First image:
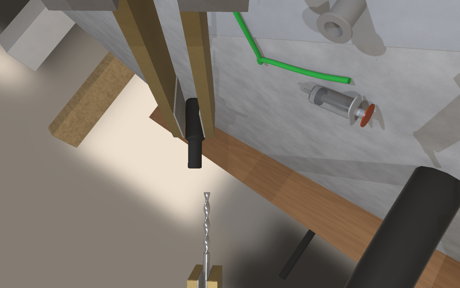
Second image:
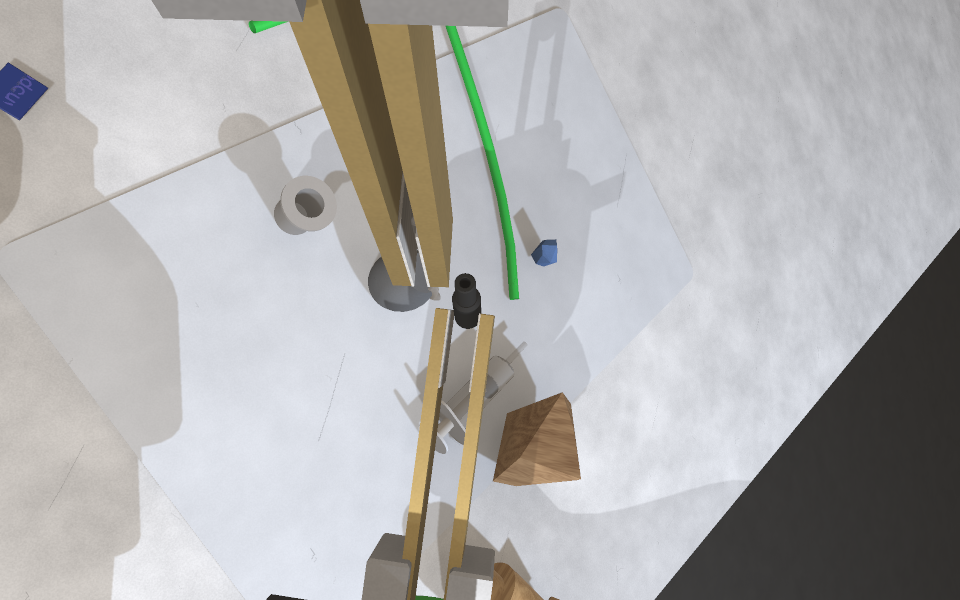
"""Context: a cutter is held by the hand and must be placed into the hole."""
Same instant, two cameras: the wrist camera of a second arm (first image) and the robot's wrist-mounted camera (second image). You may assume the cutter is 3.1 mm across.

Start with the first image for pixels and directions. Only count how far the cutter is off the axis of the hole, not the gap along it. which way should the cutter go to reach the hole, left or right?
left
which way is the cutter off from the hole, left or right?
right
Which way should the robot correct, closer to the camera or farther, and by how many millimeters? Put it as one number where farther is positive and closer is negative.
+11 mm
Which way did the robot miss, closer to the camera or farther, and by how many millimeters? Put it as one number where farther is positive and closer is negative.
-11 mm
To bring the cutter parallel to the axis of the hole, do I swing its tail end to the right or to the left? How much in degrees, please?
0°
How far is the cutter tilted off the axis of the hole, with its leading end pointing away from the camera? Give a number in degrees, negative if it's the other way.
0
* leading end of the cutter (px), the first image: [207, 192]
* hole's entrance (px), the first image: [194, 168]
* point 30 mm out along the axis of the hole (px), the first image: [194, 228]
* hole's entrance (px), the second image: [465, 282]
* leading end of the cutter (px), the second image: [435, 298]
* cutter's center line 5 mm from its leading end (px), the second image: [434, 292]
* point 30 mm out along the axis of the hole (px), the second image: [461, 242]
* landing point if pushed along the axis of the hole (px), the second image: [438, 310]
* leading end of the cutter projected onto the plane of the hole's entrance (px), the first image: [207, 169]
